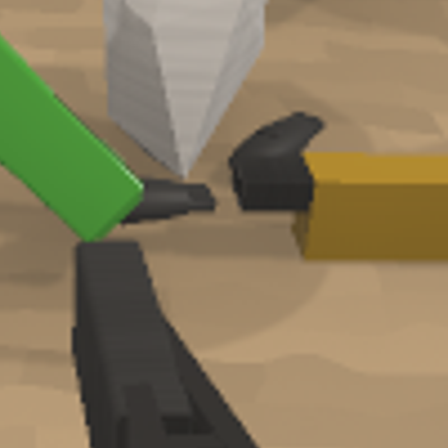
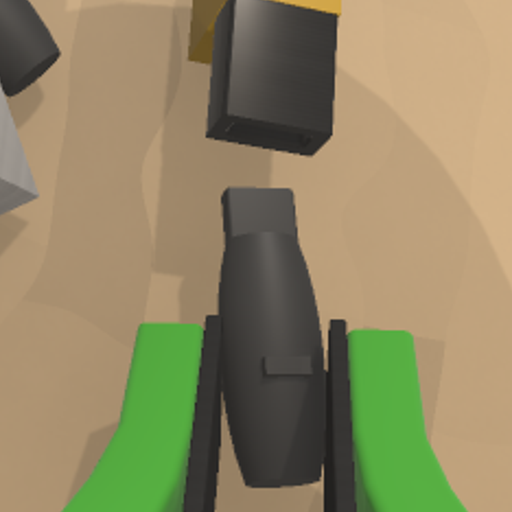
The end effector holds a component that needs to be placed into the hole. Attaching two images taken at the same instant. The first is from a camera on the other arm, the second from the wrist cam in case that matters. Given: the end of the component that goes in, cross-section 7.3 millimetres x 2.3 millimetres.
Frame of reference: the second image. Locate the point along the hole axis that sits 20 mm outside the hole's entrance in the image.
x=256, y=326

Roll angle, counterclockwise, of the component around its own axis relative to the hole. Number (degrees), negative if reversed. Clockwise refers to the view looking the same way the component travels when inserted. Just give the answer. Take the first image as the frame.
+0.1

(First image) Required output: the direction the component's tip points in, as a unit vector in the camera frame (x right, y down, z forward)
[0.99, -0.02, 0.13]

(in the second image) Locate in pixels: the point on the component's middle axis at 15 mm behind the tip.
x=269, y=334

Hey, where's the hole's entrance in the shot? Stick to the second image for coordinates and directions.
x=268, y=135

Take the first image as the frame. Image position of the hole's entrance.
x=237, y=182

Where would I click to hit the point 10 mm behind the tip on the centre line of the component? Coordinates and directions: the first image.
x=160, y=199

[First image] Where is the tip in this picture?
x=210, y=197

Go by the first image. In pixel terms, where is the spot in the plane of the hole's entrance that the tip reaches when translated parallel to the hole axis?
x=236, y=197

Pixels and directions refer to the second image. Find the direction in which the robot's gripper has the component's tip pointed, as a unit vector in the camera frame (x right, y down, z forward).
[-0.09, -0.94, 0.34]

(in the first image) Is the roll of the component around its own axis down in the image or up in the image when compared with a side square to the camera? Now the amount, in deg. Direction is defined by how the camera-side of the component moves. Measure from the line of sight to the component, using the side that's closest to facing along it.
Can't tell exactly from this view: somewhere between 4.0 degrees down and 58.0 degrees down. A closer look or another angle would help.

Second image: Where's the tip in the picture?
x=257, y=191

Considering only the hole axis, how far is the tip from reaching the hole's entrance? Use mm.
4.9 mm

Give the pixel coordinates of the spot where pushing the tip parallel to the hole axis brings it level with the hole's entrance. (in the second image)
x=259, y=147

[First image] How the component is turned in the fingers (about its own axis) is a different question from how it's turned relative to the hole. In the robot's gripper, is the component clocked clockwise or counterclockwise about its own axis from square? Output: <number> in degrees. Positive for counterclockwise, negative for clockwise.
-17.8

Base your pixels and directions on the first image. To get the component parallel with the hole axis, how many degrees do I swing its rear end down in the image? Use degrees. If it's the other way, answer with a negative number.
-2.3

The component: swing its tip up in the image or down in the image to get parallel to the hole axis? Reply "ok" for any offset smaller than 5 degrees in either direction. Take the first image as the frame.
ok

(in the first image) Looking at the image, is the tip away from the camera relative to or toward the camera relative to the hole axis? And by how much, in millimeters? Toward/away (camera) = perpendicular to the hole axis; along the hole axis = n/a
away, 1.5 mm

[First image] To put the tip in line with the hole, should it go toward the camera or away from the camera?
toward

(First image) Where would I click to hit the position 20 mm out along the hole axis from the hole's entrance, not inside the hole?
x=133, y=181

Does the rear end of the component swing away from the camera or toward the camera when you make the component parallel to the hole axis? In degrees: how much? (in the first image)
away, 7.9 degrees
